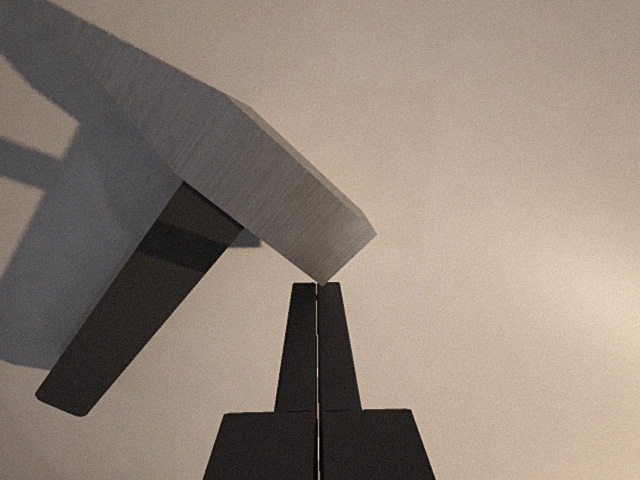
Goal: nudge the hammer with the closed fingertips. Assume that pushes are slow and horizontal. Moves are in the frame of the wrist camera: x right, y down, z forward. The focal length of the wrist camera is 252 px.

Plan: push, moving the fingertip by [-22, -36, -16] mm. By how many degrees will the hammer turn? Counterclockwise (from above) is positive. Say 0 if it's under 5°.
16

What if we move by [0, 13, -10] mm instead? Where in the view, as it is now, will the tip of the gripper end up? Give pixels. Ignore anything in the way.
[316, 320]

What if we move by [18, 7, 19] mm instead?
[349, 295]
